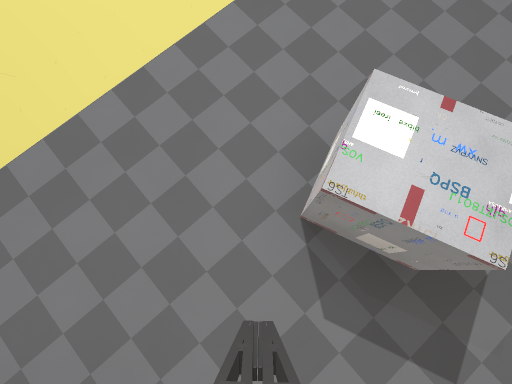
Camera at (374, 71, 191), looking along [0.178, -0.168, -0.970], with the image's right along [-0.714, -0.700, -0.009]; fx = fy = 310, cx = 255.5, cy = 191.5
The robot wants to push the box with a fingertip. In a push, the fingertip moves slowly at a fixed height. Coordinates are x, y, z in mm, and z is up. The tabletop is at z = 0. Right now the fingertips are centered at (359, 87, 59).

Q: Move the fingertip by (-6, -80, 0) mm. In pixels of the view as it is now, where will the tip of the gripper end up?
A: (396, 197)

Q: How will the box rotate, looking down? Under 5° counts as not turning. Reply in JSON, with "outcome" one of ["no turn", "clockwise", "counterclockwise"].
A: {"outcome": "no turn"}
